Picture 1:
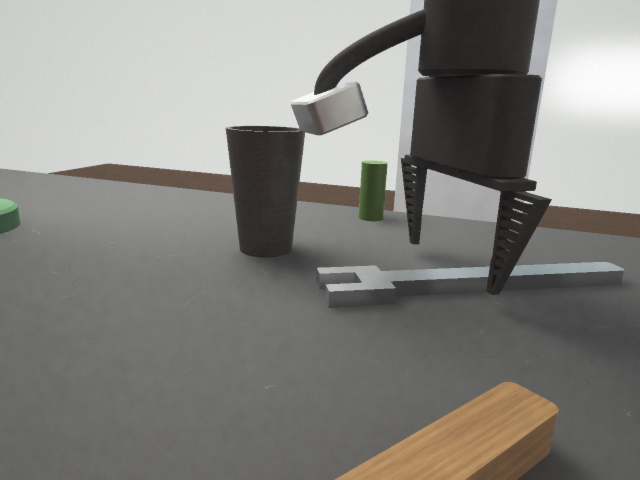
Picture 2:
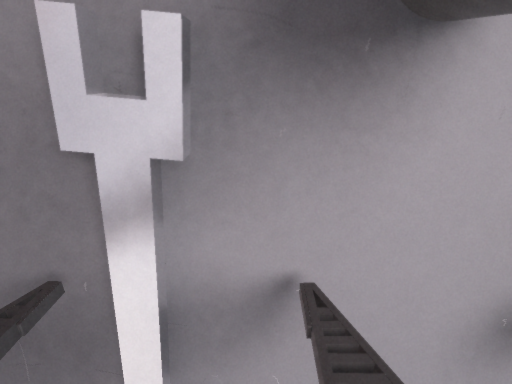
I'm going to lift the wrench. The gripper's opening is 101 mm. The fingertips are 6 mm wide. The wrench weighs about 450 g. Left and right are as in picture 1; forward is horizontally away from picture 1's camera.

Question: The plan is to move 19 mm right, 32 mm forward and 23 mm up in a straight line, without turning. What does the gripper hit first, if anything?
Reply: Nothing
